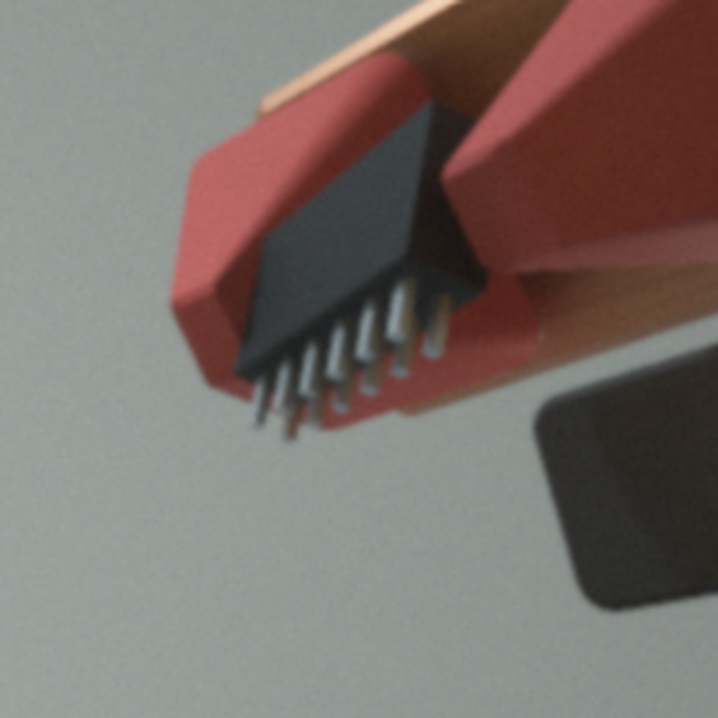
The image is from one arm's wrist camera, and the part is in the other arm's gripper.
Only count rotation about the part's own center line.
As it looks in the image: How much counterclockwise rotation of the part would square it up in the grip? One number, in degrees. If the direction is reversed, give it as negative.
-14
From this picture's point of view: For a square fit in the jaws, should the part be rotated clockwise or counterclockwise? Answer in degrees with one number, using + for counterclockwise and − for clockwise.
-14
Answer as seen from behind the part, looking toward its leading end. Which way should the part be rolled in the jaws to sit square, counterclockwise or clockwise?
counterclockwise
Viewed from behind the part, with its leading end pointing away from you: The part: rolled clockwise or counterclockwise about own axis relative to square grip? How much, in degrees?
14° clockwise
